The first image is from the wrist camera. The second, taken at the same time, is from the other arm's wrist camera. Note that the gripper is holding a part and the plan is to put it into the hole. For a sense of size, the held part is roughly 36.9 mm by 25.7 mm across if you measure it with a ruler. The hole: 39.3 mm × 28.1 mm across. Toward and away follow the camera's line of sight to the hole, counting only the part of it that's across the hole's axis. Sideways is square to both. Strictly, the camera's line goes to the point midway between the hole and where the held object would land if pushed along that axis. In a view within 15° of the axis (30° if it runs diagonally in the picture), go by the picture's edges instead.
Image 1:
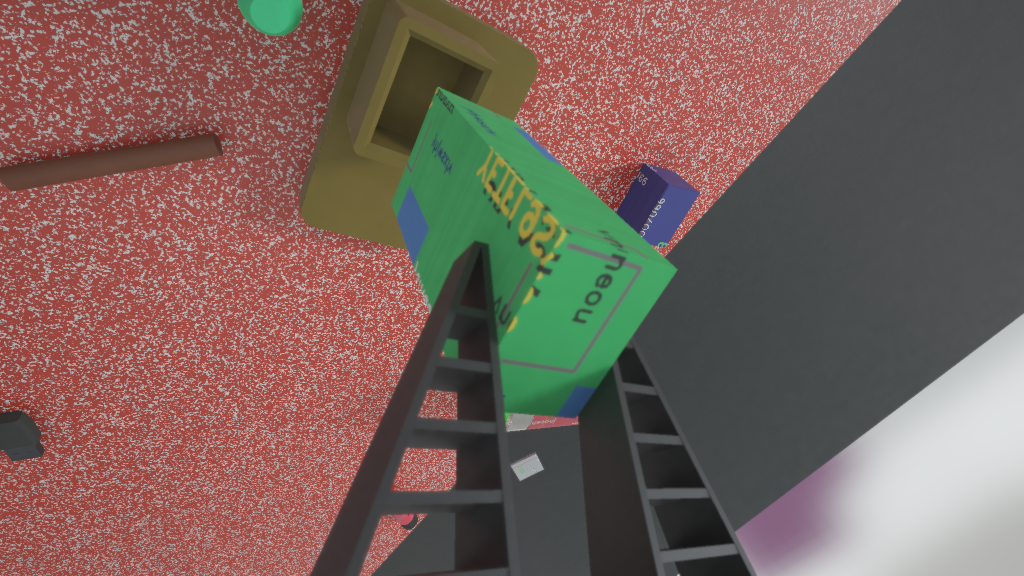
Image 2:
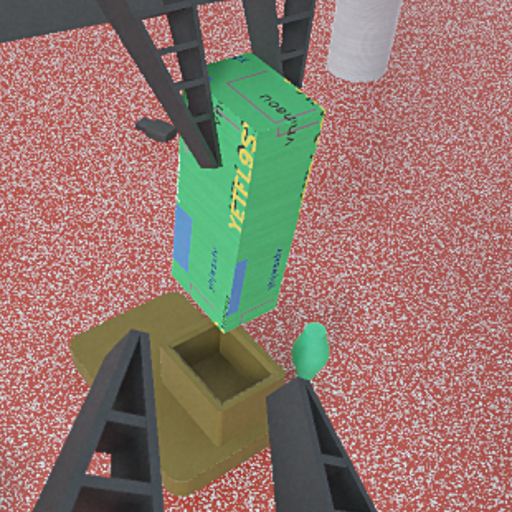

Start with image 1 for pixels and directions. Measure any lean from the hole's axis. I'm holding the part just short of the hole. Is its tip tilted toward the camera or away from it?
Away from the camera.
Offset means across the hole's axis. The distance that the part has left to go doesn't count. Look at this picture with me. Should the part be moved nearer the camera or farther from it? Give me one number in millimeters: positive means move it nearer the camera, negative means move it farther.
+1.0 mm
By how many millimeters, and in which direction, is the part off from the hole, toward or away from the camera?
1.0 mm away from the camera
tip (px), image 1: (453, 162)
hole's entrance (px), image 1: (427, 109)
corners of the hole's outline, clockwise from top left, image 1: (411, 37), (485, 73), (441, 169), (370, 144)
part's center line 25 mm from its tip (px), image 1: (475, 197)
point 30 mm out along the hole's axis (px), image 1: (447, 144)
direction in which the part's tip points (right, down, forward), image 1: [-0.35, -0.55, 0.76]
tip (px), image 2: (222, 291)
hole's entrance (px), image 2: (221, 357)
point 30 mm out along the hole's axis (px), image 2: (224, 311)
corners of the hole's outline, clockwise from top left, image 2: (172, 344), (221, 319), (272, 371), (222, 400)
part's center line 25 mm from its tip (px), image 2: (229, 244)
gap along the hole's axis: 40.0 mm
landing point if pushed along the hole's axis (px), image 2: (219, 355)
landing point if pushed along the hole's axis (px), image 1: (426, 113)
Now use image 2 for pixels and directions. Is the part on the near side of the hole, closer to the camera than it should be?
No
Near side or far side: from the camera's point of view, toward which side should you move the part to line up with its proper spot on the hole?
Near side
